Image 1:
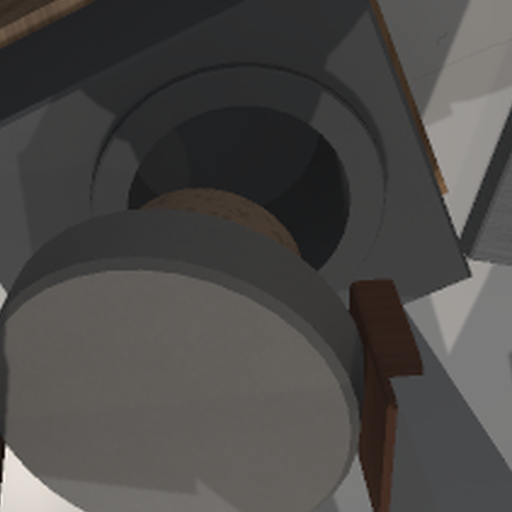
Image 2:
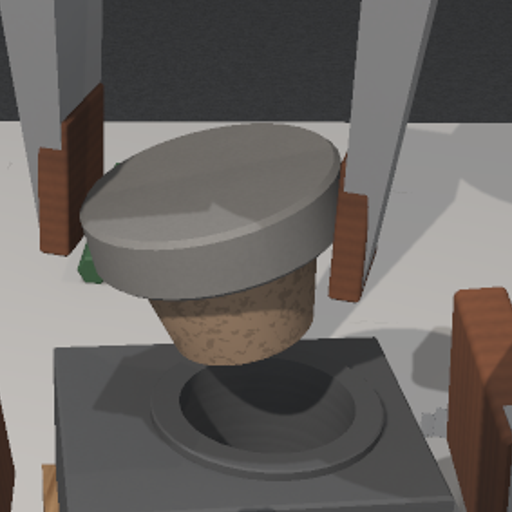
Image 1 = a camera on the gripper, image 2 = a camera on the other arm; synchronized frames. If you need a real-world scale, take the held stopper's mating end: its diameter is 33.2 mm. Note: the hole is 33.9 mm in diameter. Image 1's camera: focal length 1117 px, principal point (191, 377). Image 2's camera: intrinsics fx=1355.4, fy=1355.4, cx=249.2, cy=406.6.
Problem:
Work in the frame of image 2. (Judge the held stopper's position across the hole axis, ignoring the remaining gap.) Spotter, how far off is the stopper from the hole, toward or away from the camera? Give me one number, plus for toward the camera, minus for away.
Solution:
-1.1 mm
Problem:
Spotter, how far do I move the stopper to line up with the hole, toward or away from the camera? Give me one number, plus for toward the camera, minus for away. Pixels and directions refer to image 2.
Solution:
+1.1 mm
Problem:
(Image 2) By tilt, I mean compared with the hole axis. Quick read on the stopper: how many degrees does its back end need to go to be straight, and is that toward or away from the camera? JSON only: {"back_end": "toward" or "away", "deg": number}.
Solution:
{"back_end": "away", "deg": 2}
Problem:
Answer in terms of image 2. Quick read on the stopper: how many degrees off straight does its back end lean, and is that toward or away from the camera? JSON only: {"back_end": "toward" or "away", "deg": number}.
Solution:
{"back_end": "toward", "deg": 2}
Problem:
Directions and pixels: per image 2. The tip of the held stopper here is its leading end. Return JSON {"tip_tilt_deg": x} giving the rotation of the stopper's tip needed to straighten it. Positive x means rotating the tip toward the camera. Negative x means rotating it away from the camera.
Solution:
{"tip_tilt_deg": 2}
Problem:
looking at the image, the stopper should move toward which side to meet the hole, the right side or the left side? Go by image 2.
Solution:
the right side
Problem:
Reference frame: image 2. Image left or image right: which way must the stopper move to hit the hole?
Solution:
Image right
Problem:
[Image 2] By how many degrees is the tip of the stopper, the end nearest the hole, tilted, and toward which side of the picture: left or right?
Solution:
15° to the right
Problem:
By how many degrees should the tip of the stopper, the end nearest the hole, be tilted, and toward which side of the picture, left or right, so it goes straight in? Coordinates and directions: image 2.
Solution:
15° to the left
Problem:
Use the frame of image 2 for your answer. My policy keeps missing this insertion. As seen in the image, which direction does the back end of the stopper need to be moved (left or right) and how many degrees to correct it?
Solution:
Right, 15 degrees
